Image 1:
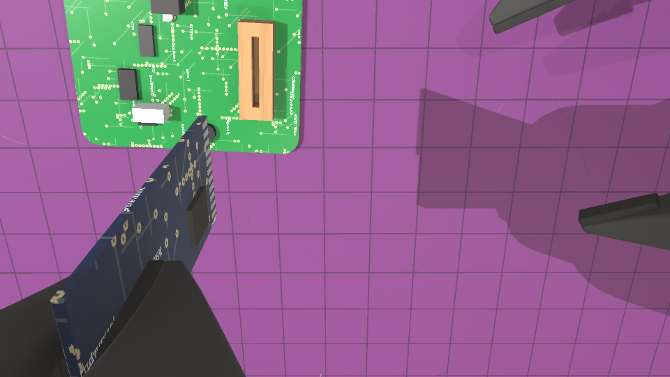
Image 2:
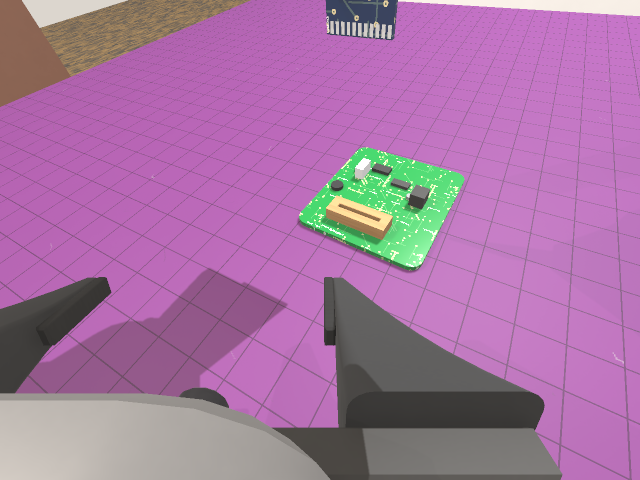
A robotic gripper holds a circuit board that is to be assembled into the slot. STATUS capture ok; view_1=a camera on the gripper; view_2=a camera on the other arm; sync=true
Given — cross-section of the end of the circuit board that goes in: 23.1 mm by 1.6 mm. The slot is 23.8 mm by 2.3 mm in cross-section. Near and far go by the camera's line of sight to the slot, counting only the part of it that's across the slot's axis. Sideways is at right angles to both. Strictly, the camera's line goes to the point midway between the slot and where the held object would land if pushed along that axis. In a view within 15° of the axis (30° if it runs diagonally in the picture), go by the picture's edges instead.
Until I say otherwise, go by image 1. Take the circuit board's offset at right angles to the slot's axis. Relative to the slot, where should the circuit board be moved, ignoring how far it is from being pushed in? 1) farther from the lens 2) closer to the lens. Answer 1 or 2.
2
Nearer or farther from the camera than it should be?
farther
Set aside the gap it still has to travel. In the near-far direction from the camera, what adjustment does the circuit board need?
Move it nearer the camera.
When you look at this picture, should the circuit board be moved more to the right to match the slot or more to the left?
left
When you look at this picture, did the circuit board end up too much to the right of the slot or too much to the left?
right
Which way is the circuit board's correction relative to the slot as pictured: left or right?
Left
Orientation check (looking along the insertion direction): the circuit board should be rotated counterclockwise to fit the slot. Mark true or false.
False
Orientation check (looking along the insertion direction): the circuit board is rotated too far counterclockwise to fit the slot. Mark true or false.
True
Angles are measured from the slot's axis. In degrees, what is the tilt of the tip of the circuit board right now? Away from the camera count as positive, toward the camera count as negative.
-2°
